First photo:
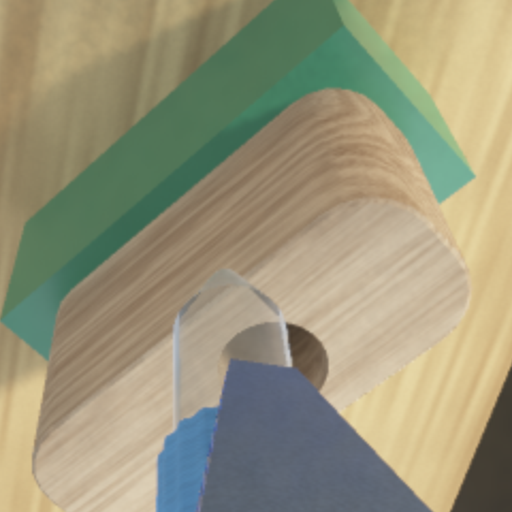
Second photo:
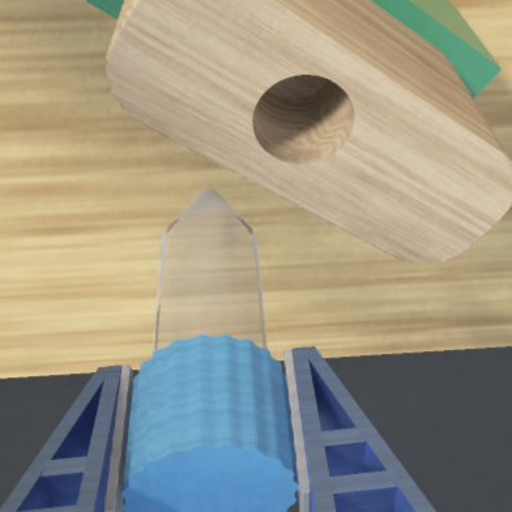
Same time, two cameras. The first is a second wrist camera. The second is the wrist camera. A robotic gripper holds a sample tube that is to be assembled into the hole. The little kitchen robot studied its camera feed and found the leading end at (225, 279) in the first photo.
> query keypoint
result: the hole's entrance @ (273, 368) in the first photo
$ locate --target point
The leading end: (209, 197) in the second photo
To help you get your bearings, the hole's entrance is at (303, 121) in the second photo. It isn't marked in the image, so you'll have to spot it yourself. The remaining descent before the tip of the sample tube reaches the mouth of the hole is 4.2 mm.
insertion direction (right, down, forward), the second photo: [-0.08, -0.60, 0.79]
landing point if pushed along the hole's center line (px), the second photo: (209, 182)
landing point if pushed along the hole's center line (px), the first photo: (224, 264)
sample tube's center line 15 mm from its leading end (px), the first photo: (230, 344)
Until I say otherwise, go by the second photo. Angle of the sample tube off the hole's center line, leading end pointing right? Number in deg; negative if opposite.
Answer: -1
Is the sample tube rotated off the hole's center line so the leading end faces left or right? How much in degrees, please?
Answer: left, 1°
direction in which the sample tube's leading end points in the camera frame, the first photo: [0.00, -0.53, 0.85]
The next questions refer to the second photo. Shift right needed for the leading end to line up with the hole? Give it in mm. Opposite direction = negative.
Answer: 16
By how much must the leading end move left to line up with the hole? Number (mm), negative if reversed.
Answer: -16
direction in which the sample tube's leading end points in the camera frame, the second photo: [-0.10, -0.60, 0.80]
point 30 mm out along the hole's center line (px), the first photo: (292, 511)
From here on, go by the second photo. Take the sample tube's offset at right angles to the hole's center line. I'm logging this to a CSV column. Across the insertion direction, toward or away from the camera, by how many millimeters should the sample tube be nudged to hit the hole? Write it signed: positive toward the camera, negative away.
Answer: 10
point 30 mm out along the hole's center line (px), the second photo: (326, 246)
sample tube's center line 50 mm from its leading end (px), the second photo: (211, 491)
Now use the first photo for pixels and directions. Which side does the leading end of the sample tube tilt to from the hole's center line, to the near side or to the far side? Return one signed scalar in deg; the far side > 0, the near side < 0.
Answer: -1
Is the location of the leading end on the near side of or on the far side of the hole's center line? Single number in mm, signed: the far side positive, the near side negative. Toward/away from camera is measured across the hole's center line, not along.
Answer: -18
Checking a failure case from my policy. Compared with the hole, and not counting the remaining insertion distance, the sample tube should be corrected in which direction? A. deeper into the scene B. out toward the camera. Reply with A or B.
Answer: A
